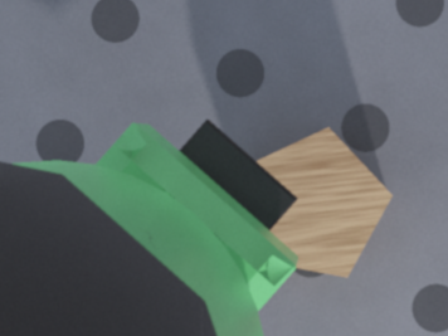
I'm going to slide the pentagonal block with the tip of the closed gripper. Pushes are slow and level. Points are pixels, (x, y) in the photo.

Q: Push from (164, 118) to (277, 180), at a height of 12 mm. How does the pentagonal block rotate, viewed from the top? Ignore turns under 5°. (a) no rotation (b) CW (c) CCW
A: a
